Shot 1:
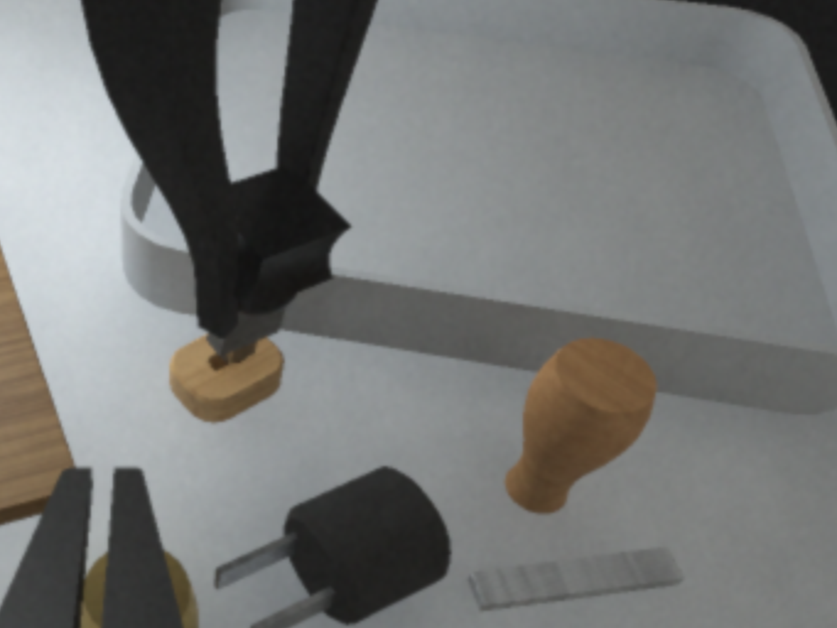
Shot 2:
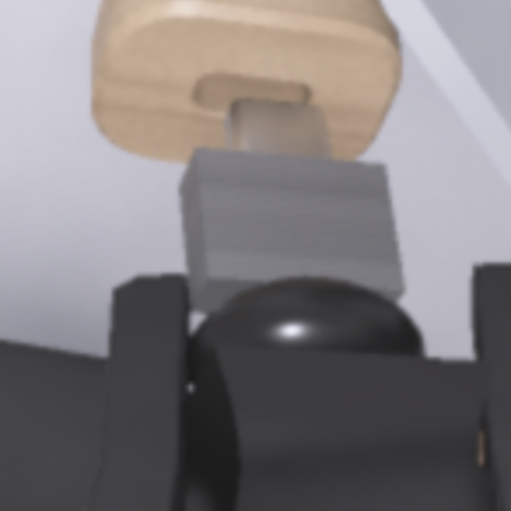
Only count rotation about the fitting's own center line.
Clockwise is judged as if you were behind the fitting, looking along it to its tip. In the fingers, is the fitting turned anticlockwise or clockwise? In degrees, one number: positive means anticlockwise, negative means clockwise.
-19

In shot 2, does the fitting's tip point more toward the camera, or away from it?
Away

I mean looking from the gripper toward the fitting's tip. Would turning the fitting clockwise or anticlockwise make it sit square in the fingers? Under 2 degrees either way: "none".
Anticlockwise

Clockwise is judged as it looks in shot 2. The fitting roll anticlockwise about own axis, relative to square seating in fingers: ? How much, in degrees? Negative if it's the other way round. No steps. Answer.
-19

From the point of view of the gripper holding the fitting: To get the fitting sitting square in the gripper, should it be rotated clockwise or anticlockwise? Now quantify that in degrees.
Anticlockwise, 19 degrees
